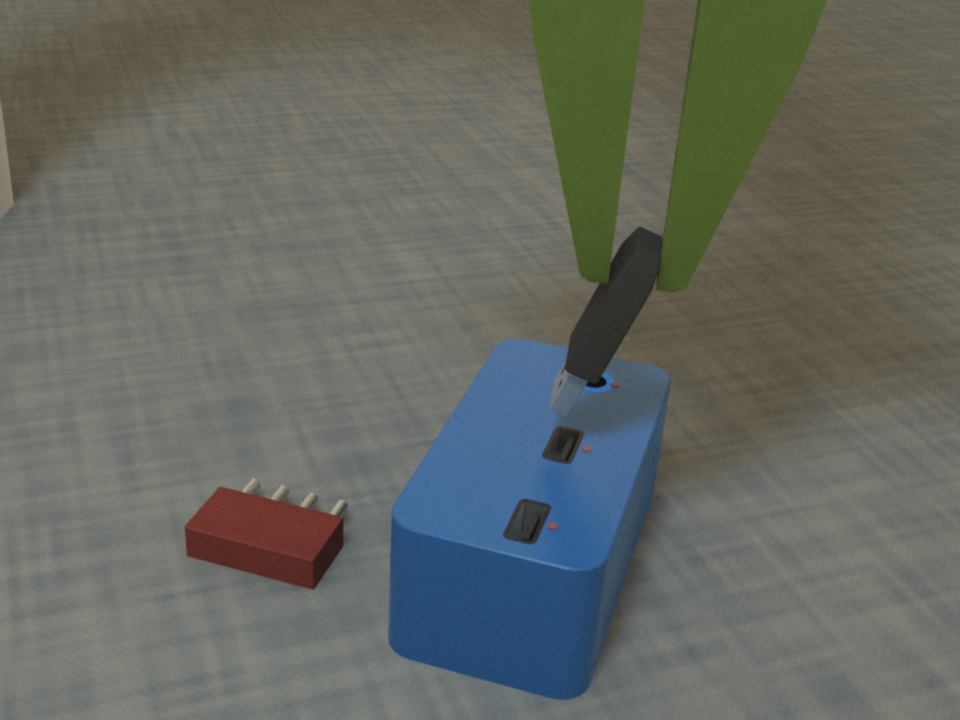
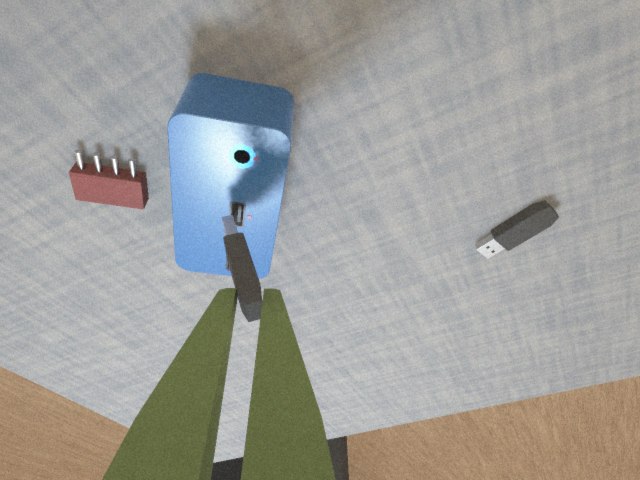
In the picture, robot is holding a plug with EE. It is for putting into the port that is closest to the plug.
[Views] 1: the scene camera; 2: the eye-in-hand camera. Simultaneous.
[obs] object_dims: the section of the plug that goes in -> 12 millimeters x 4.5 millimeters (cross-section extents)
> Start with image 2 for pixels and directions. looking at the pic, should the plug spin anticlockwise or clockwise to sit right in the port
clockwise
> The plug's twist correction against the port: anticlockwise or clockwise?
The twist correction is clockwise.
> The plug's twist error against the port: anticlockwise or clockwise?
The twist error is anticlockwise.
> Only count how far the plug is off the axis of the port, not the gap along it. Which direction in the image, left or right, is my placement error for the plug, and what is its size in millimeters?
Left, 2.6 mm
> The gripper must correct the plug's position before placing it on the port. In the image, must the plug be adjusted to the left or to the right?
To the right
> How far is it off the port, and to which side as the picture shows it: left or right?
2.6 mm to the left
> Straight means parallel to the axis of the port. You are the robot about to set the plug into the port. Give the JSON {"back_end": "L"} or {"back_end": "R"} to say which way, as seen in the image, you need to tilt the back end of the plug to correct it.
{"back_end": "L"}
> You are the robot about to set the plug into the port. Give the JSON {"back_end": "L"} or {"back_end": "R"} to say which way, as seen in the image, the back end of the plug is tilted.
{"back_end": "R"}
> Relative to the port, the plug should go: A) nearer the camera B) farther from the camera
B
